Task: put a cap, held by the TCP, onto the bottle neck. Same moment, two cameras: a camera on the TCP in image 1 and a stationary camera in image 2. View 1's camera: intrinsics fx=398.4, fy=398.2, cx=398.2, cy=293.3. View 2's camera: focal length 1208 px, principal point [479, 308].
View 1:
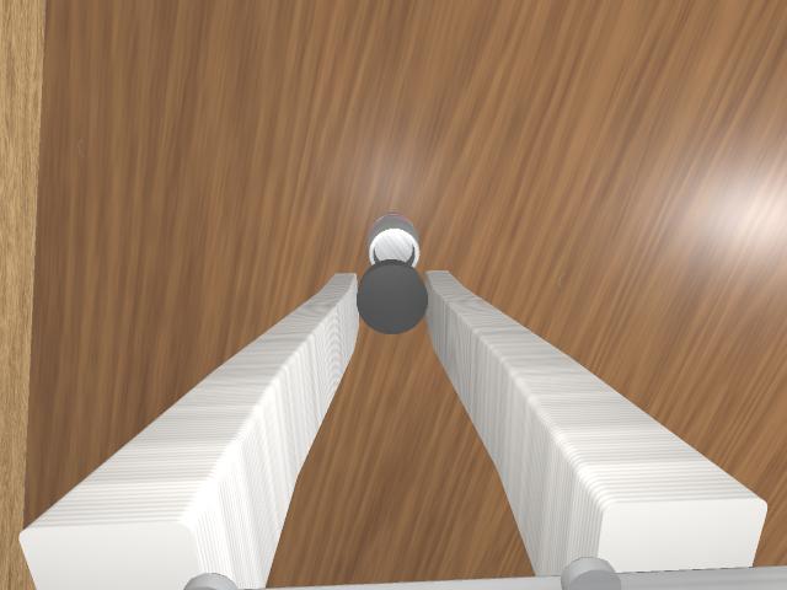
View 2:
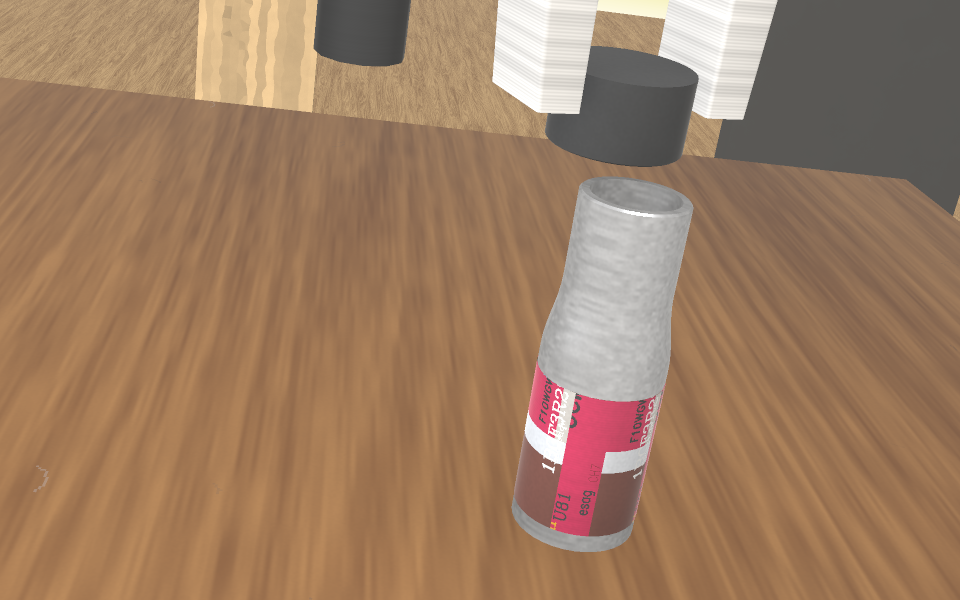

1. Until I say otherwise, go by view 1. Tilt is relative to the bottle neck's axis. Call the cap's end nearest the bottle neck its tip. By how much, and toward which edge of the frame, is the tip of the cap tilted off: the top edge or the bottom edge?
2° toward the bottom edge
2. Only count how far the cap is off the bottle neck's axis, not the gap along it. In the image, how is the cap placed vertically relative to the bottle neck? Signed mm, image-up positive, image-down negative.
-15 mm
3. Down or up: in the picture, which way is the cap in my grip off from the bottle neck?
down
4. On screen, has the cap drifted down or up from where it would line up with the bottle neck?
Down
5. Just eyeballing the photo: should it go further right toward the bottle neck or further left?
It should go further right.
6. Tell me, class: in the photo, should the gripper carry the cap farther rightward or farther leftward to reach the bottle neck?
It should carry it farther rightward.
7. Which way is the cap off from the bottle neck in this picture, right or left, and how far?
Left, 1 mm
